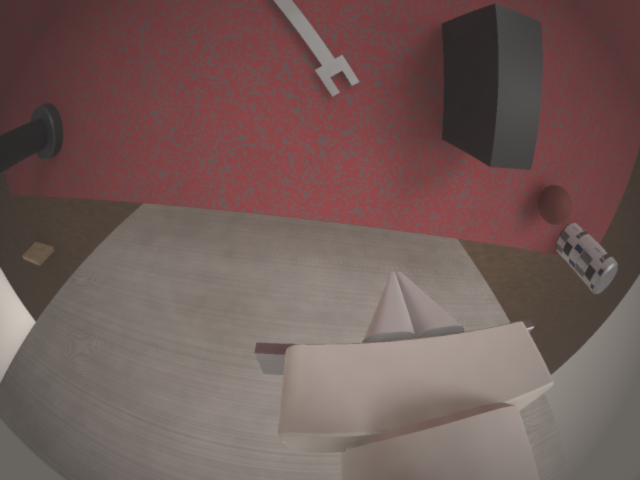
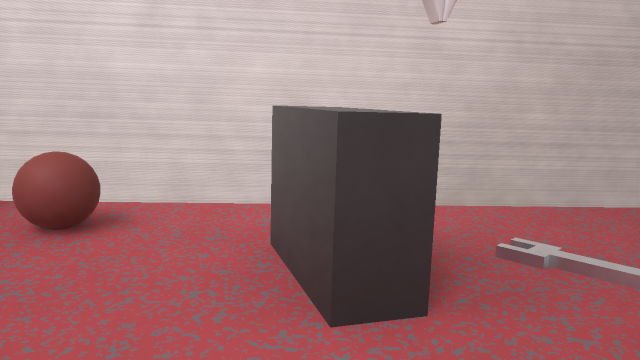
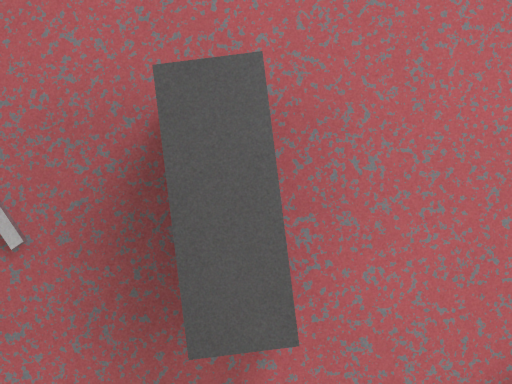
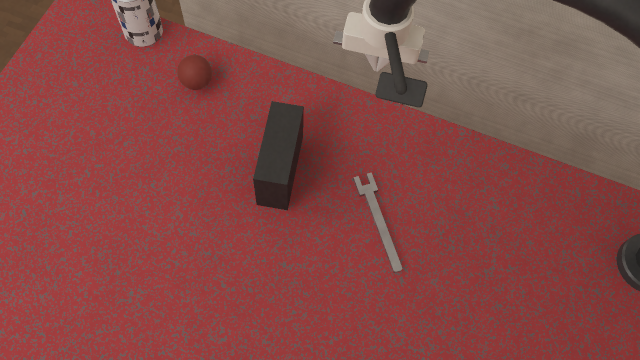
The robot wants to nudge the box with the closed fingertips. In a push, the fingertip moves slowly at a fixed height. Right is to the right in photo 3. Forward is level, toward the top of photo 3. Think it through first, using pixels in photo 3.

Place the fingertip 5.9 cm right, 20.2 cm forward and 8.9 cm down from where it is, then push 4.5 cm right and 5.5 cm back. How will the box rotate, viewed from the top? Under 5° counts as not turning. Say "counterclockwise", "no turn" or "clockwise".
Center of mass: (229, 205)
Path: (125, 31) to (223, 151)
Looking along the push, its line passes 1.4 cm left of the center of mass.
Pushing on the left turns it clockwise.
Answer: clockwise
